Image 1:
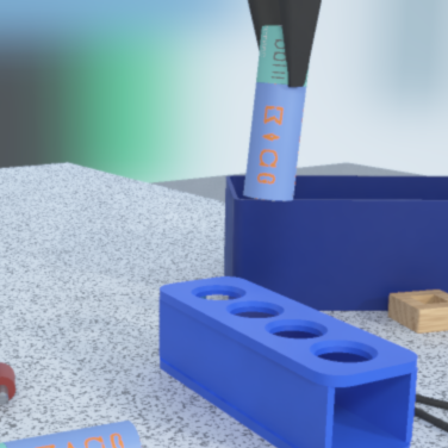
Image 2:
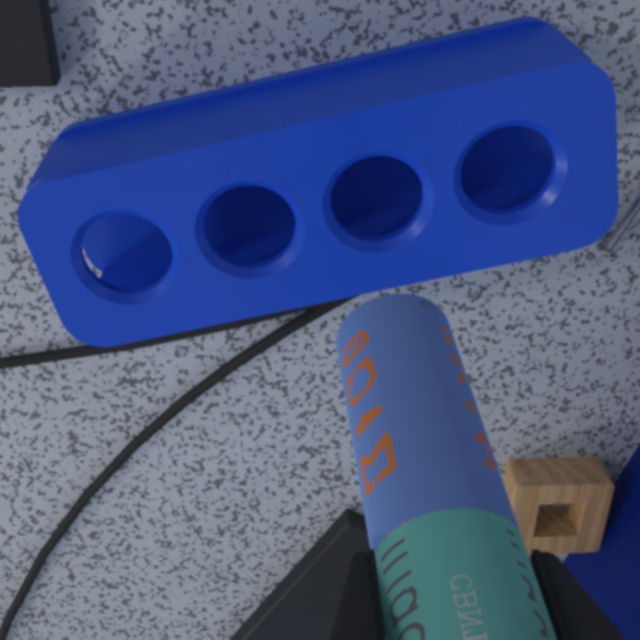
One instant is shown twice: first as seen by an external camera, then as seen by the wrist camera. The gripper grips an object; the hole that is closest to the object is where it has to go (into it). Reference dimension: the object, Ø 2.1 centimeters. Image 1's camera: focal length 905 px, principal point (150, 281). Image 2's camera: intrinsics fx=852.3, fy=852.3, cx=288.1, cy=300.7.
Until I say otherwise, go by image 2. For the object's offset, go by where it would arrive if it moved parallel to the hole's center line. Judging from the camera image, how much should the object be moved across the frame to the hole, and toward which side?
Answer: 3.8 mm toward the right

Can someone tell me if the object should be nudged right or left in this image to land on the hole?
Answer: It should be nudged right.

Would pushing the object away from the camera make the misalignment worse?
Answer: Yes

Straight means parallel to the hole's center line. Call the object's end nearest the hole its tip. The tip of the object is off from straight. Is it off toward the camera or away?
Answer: toward
